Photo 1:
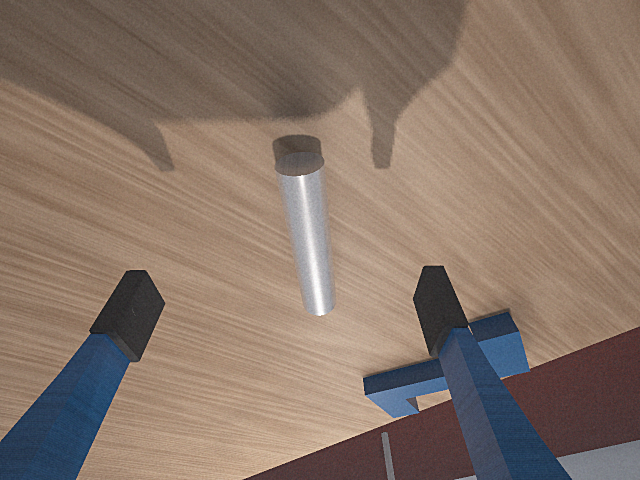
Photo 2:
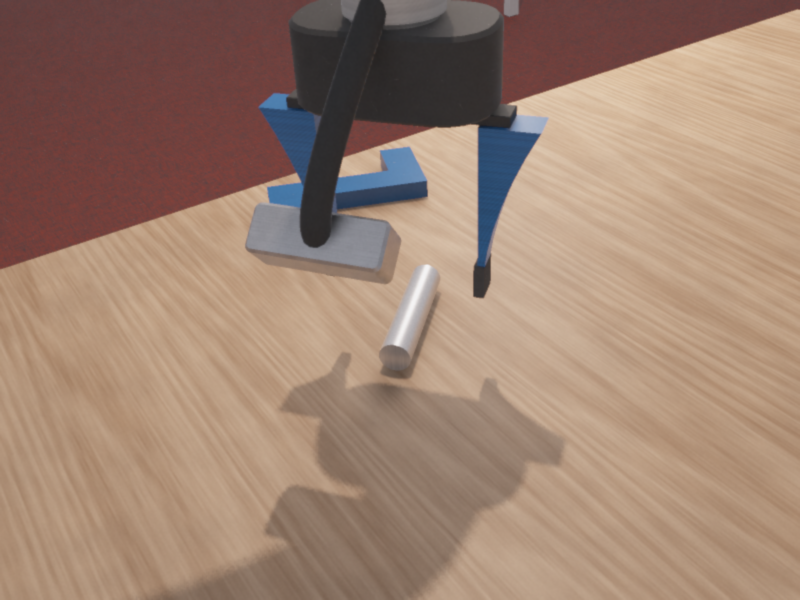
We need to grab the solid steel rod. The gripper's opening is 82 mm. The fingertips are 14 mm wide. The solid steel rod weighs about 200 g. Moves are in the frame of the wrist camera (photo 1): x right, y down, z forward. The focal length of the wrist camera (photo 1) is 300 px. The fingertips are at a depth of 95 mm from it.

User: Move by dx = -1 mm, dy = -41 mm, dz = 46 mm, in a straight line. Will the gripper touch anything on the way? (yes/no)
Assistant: yes

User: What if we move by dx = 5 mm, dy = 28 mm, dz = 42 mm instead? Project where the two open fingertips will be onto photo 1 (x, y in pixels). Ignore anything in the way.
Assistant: (218, 333) and (399, 330)

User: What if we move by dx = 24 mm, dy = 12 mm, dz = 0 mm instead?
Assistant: (234, 324) and (493, 320)

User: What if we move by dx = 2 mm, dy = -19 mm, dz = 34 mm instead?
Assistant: (203, 229) and (395, 226)

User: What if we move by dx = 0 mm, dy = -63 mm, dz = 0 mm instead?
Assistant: (157, 86) and (417, 82)
